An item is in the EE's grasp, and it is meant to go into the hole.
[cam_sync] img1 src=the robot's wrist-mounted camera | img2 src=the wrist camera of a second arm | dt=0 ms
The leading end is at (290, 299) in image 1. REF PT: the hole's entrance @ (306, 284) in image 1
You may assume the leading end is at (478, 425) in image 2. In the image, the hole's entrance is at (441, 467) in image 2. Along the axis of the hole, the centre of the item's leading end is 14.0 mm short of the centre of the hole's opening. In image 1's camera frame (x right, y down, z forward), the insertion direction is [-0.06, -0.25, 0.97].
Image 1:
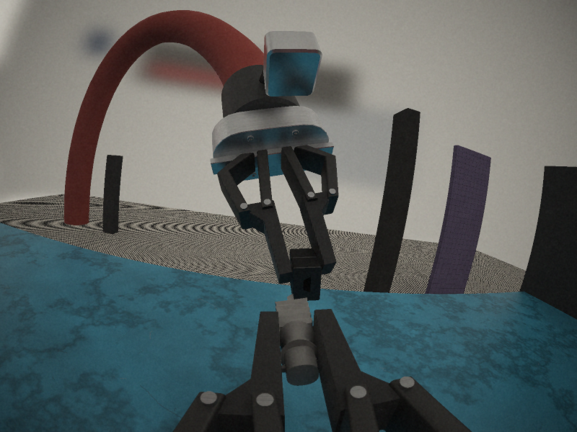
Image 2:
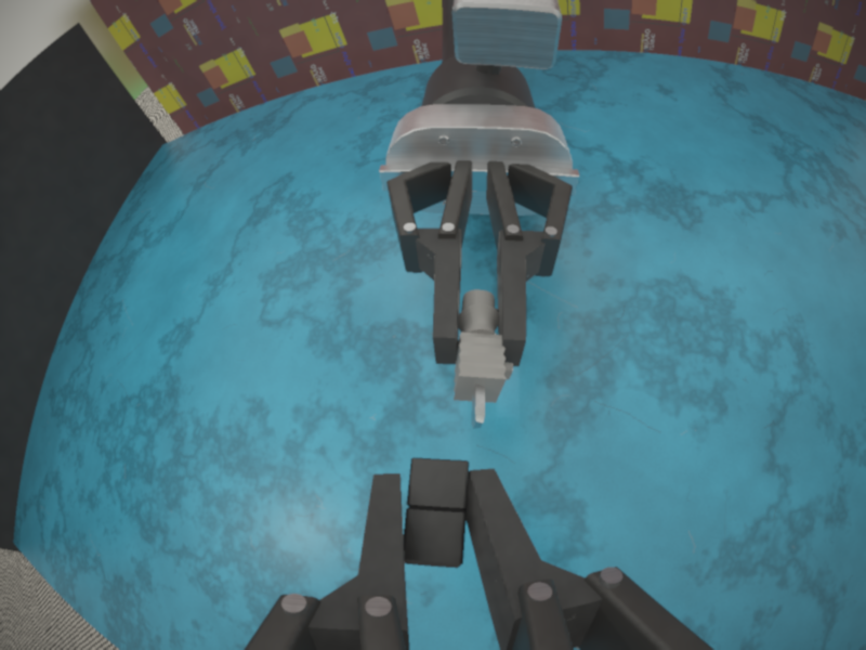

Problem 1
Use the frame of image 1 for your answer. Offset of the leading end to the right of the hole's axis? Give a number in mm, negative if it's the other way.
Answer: -10.3

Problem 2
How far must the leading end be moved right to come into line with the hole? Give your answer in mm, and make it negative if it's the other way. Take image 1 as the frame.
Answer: +10.3

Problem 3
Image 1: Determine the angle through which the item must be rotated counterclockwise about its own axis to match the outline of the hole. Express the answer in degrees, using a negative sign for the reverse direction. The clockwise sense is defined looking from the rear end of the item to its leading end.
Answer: -6.1

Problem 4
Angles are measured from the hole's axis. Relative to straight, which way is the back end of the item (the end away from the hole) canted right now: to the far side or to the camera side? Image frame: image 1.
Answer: Far side
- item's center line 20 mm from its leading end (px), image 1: (294, 324)
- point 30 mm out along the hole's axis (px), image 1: (315, 315)
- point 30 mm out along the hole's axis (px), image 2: (447, 377)
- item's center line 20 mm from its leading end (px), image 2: (478, 370)
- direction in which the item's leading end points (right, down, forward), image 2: [-0.06, 0.80, -0.59]
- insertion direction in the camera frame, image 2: [-0.08, 0.84, -0.54]
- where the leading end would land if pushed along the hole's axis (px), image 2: (476, 469)
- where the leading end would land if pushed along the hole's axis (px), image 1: (288, 285)
